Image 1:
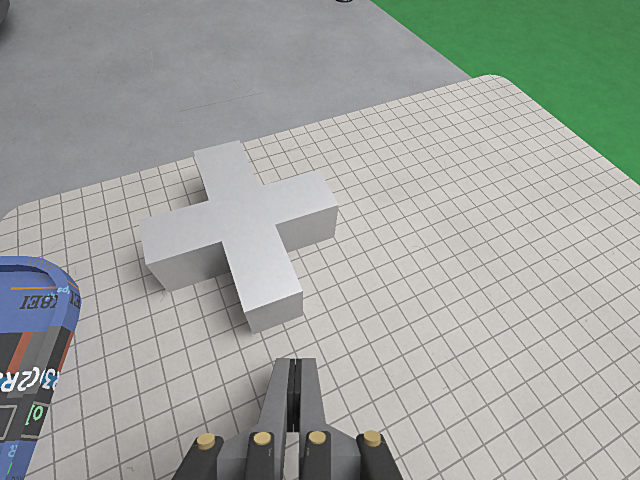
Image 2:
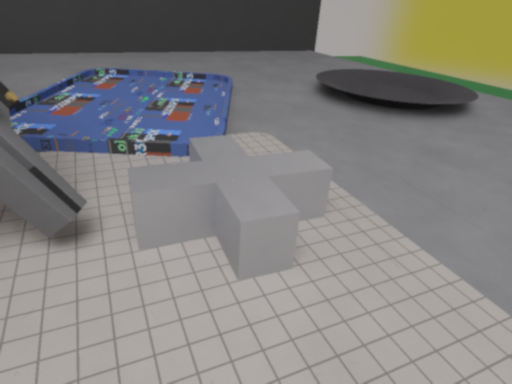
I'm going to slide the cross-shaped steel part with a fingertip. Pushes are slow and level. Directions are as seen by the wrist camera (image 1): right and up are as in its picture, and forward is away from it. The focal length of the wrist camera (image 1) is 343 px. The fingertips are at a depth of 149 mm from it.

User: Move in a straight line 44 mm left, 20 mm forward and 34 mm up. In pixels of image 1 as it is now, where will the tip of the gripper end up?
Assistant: (208, 289)

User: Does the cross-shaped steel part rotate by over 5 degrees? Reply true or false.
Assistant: true

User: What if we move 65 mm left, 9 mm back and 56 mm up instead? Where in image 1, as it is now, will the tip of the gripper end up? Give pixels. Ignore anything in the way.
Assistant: (133, 245)

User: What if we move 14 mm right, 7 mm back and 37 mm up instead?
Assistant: (327, 291)
